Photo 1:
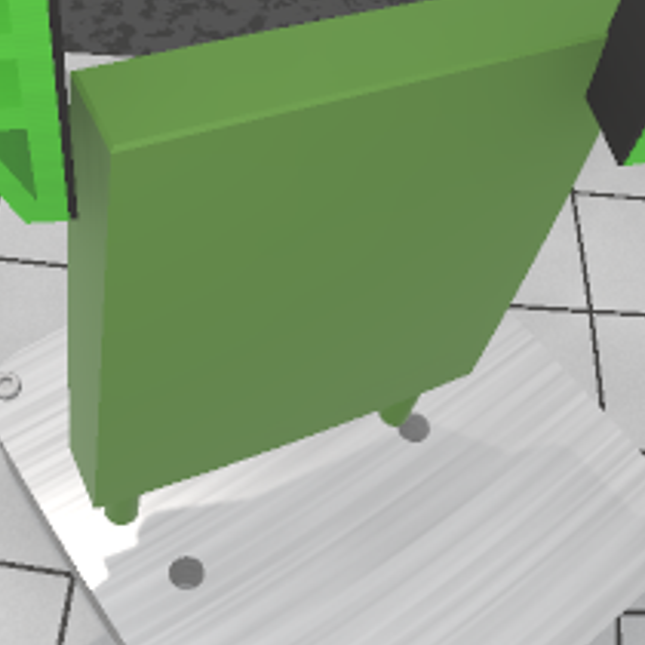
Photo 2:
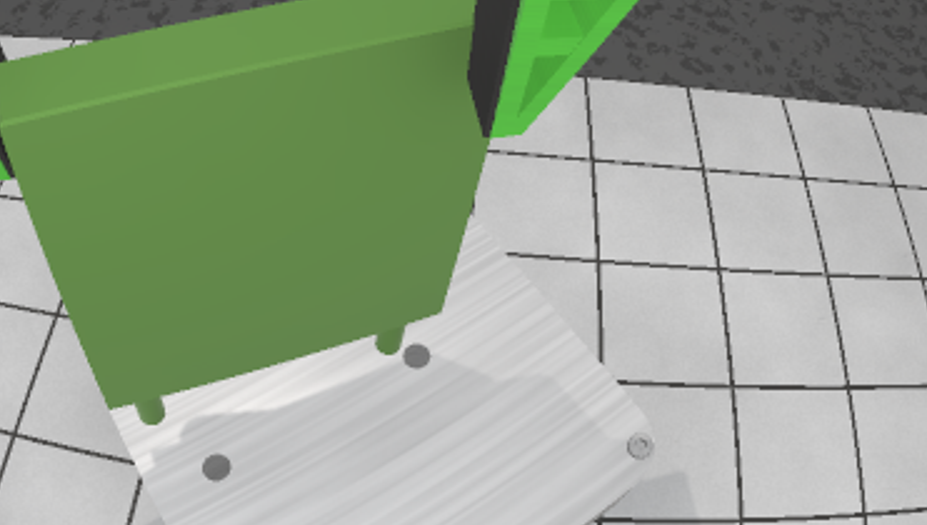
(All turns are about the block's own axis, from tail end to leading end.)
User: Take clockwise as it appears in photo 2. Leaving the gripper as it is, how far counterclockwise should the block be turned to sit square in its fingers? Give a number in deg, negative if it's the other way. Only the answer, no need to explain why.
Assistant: -15
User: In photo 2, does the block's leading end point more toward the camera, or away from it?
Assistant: Away
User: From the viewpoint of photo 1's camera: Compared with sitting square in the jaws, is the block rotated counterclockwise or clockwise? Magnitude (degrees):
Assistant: Counterclockwise, 15 deg
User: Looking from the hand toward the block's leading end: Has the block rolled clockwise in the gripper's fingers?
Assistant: No
